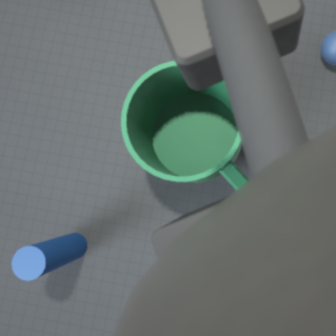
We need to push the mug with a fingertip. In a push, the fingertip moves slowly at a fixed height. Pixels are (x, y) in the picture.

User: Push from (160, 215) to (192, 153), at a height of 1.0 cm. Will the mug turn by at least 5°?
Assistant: No
